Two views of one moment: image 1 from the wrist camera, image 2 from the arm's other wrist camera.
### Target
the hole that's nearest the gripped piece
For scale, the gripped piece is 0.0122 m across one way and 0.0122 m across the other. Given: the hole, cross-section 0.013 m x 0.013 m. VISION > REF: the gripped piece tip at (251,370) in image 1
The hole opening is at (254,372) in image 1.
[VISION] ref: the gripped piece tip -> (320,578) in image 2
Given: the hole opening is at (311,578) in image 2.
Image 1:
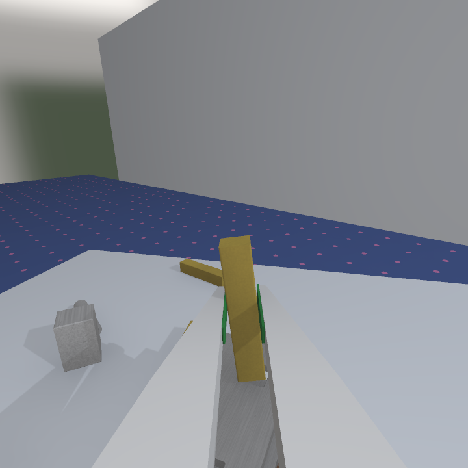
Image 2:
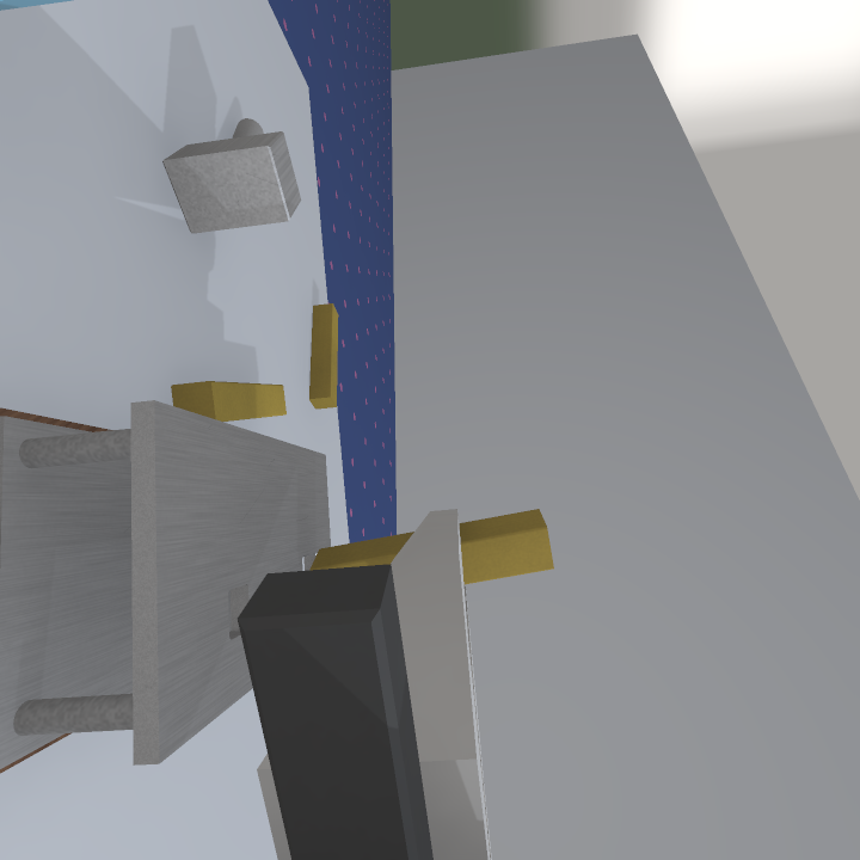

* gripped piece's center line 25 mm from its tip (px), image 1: (245,322)
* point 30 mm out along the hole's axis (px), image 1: (253,316)
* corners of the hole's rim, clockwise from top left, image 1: (246,359), (271,366), (263,387), (236,378)
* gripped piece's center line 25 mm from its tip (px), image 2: (410,562)
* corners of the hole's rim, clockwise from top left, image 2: (302,557), (316,553), (319,599), (305,607)
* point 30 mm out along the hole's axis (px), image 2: (418,570)
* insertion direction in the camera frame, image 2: [-0.99, 0.10, 0.08]
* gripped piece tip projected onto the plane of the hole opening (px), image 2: (307,579)
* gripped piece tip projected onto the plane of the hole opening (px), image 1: (251,377)

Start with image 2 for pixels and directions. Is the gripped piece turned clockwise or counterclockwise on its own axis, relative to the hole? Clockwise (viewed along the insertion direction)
counterclockwise

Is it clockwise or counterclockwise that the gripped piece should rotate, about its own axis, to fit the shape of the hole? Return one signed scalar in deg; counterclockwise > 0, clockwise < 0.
-22

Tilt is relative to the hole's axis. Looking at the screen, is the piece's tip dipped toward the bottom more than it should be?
Yes

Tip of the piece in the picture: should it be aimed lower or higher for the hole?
higher

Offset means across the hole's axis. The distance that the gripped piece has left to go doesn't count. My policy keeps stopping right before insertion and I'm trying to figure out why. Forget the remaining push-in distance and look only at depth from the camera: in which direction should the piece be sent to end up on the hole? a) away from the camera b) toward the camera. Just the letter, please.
a

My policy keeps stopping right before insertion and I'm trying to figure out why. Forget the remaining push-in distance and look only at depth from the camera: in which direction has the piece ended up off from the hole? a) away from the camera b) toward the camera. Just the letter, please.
b

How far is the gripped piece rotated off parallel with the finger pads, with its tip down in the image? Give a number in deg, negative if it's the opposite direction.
5

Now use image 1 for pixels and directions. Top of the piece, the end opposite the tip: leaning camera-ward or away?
Away

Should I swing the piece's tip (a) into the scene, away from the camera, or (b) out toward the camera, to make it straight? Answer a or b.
a
